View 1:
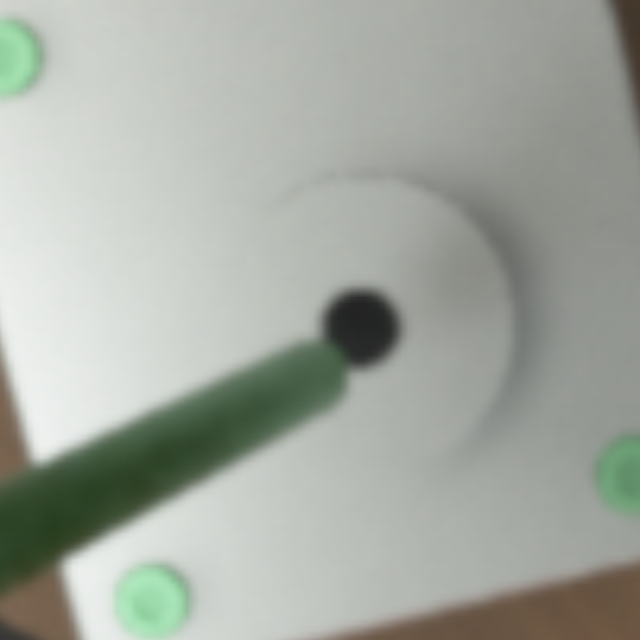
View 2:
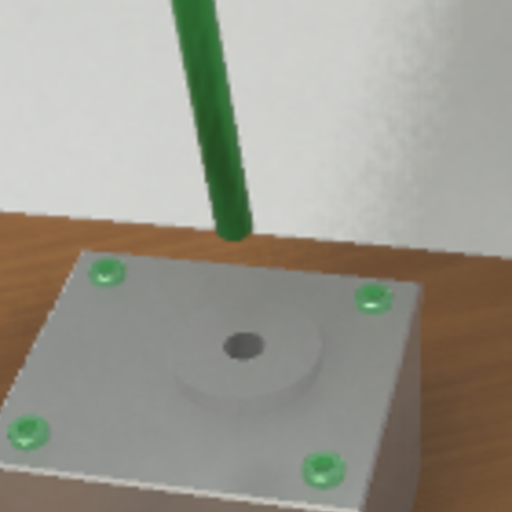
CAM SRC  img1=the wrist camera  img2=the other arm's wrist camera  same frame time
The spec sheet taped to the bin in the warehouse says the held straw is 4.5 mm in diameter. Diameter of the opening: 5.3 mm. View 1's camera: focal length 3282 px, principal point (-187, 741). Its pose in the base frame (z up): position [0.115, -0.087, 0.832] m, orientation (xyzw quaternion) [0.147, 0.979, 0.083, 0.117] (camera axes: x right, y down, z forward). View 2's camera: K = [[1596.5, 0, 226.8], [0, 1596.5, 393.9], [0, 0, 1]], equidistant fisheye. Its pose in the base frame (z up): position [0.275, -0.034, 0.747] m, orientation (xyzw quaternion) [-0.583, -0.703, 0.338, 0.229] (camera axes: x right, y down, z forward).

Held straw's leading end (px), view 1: (311, 377)
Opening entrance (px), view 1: (360, 328)
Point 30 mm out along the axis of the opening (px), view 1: (335, 370)
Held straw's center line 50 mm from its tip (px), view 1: (51, 512)
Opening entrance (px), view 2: (244, 345)
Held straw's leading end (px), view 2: (234, 227)
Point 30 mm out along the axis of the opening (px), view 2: (226, 143)
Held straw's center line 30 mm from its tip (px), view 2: (196, 24)
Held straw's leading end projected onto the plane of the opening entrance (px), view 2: (245, 357)
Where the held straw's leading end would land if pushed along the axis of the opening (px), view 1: (329, 349)

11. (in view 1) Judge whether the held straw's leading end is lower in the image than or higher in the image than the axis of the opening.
Lower

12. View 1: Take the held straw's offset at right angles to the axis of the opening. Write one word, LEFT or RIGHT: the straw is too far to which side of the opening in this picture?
LEFT

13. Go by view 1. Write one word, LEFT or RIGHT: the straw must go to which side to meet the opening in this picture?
RIGHT

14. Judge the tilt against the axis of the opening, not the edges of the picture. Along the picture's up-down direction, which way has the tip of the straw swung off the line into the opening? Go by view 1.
Upward

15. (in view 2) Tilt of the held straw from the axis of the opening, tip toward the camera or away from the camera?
Away
